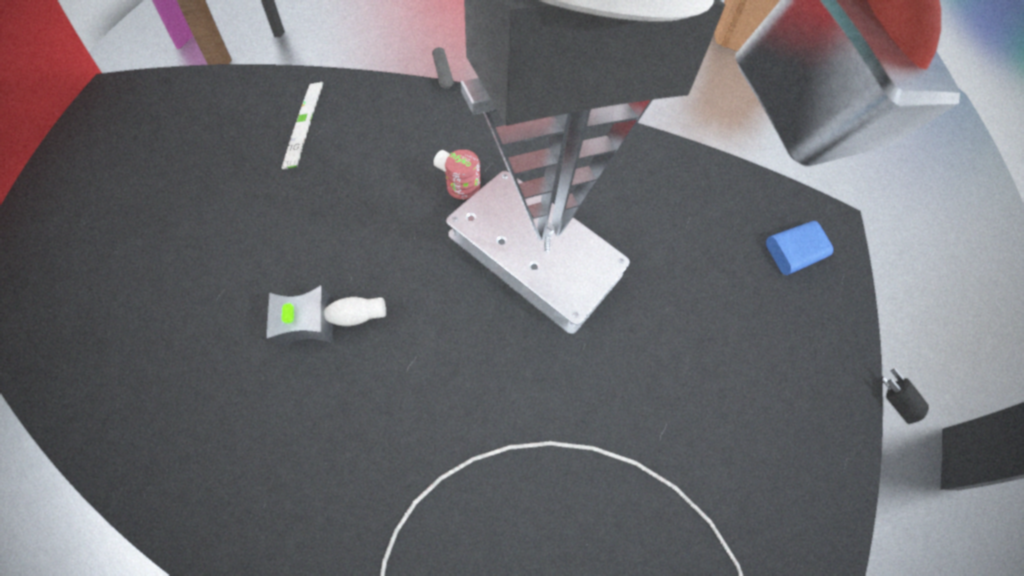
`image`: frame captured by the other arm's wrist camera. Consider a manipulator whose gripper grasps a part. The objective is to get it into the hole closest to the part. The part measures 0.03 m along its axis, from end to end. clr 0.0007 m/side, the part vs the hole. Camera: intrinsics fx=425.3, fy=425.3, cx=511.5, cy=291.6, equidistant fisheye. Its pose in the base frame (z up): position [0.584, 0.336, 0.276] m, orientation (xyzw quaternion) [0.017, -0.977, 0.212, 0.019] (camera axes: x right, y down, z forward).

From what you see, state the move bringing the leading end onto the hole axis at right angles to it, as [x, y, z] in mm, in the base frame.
[6.1, 0.4, 0.0]
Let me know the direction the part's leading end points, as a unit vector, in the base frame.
[-0.10, -0.10, -0.99]
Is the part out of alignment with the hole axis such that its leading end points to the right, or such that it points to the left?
right
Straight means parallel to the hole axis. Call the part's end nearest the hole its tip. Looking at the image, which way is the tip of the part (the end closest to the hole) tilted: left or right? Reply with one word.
right
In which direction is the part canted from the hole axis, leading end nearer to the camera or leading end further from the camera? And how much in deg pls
further, 7°
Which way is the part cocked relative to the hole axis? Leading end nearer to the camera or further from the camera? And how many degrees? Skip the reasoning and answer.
further, 7°
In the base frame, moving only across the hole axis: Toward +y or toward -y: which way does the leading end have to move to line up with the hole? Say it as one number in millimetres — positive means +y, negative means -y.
0.4
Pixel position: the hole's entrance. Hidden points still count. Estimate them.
(534, 266)
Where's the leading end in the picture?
(547, 249)
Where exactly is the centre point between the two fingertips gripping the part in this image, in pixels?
(547, 232)
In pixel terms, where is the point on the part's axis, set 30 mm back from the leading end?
(547, 228)
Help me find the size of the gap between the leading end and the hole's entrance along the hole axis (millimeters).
22.3 mm
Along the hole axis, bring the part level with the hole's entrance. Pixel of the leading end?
(543, 266)
